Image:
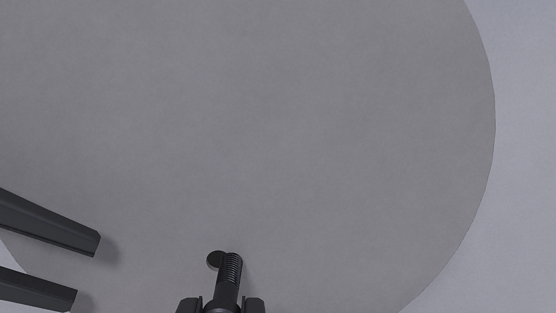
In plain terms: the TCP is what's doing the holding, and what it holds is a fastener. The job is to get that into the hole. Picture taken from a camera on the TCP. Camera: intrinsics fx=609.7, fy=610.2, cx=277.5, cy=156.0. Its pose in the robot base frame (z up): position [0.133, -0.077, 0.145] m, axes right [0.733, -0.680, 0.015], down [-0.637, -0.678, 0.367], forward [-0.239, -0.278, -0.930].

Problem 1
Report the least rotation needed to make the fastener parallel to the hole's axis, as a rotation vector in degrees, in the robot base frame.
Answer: [1, 3, 0]

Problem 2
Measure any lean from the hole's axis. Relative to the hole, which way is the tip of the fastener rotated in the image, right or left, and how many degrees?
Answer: Right, 2 degrees

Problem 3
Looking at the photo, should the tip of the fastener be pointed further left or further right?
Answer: It should be pointed further left.

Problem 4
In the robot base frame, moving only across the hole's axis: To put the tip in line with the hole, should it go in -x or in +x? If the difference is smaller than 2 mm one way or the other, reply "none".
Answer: -x

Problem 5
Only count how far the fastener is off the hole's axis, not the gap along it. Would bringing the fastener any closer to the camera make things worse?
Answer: Yes

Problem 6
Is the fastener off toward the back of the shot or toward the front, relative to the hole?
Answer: Toward the front

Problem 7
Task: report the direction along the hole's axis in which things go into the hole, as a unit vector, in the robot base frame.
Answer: [0.00, 0.00, -1.00]

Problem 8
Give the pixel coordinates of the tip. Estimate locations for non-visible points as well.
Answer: [231, 261]

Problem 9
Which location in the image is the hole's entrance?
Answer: [218, 261]

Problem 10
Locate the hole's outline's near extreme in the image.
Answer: [219, 250]

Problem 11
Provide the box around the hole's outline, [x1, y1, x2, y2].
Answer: [206, 250, 230, 271]

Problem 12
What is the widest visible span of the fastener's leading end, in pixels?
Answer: 22 px

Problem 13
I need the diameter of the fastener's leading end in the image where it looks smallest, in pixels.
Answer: 19 px

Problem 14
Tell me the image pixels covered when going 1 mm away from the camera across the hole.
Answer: 3.3

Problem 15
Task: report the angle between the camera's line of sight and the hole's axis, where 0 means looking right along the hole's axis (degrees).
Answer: 32°

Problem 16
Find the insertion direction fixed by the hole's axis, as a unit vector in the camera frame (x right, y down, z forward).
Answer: [-0.02, -0.37, 0.93]

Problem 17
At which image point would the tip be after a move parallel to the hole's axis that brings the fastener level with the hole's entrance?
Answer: [232, 258]

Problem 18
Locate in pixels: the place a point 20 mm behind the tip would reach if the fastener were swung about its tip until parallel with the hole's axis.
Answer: [227, 306]
